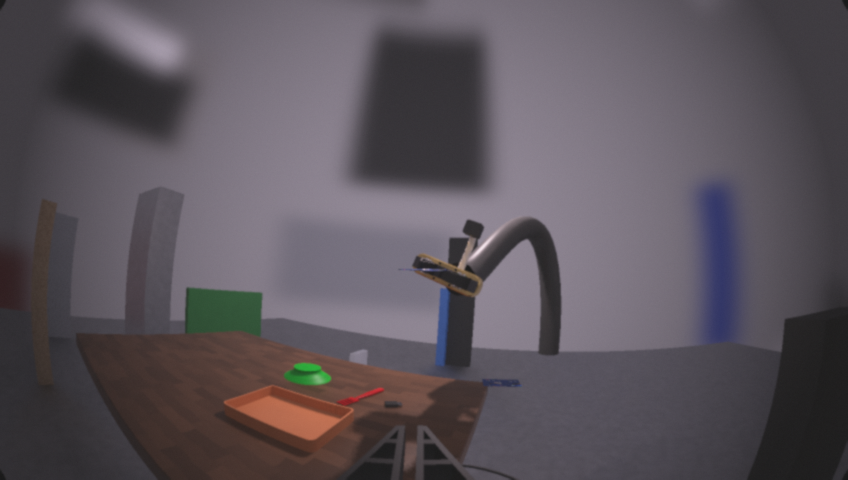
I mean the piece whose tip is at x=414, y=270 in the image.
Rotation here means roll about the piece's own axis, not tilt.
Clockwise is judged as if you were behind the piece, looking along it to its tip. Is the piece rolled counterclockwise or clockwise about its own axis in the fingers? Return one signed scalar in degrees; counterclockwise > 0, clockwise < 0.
-20.3
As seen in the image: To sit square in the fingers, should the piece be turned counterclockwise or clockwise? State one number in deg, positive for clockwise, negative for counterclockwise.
20.3
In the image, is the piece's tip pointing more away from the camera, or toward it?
toward
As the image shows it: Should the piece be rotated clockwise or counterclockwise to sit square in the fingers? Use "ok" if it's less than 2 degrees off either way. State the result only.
clockwise
